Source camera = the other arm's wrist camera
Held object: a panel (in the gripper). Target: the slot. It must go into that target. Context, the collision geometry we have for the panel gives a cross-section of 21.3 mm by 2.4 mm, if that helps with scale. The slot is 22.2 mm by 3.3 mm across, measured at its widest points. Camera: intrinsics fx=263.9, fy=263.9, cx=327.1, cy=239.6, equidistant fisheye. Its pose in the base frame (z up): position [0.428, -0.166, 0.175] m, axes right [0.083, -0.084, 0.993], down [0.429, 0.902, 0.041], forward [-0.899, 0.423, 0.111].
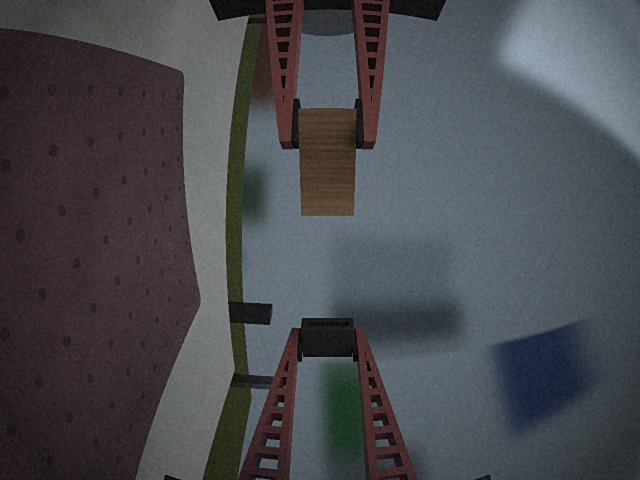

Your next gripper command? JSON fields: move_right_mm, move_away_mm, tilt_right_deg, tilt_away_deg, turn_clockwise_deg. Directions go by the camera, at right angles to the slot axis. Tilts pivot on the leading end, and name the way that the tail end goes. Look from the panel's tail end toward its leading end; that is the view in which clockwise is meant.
{"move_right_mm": 0.0, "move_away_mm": 0.0, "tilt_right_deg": 0, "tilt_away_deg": 0, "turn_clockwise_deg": 0}

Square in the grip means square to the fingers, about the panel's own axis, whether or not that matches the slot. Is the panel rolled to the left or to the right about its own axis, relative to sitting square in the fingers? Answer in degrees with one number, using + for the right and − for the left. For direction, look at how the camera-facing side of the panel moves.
0

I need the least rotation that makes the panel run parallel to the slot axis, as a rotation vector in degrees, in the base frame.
[0, 0, 0]

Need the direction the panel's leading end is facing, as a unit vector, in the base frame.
[0.00, 1.00, 0.08]

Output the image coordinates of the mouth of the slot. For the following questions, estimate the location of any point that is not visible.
(327, 323)

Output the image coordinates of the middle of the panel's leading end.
(327, 214)

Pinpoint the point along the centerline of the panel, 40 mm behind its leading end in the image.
(327, 113)

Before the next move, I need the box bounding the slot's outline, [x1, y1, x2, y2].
[306, 320, 349, 325]

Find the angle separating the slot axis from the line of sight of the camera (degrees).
46 degrees

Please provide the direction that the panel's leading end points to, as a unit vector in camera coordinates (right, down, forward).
[0.00, 0.90, 0.43]

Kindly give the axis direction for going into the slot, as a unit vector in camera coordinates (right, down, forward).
[0.00, 0.90, 0.43]

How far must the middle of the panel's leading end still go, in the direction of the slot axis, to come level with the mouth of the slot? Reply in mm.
59 mm

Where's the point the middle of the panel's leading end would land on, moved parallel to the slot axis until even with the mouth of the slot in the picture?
(327, 323)
